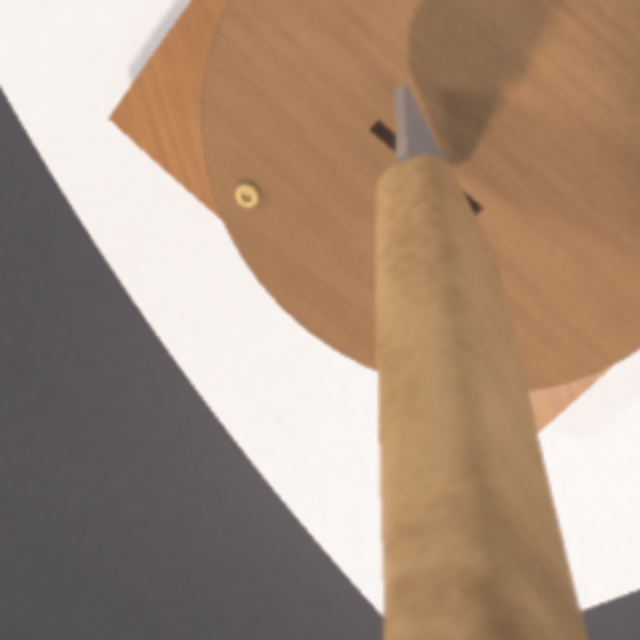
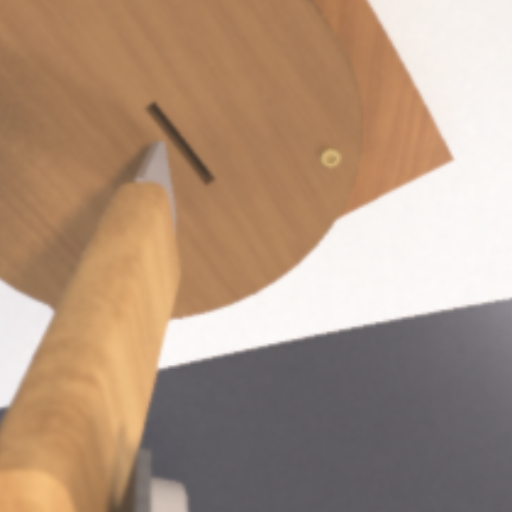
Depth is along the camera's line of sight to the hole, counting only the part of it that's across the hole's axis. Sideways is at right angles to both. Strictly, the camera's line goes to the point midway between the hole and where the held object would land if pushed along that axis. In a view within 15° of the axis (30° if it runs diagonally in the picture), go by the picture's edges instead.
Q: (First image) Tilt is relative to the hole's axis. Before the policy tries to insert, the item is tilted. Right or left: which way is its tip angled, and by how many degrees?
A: Left, 13 degrees

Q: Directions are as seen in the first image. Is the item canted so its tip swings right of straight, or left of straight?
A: Left

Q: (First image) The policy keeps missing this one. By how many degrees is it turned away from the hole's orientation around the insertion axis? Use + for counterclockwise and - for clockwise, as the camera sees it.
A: -26°

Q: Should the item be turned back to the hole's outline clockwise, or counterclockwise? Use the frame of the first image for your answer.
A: counterclockwise

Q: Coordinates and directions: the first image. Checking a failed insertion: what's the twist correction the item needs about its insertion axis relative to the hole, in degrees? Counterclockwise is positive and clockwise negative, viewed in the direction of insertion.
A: 26°

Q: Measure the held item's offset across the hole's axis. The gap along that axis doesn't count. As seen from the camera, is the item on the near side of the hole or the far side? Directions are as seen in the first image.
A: near

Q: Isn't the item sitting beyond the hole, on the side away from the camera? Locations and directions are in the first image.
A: No
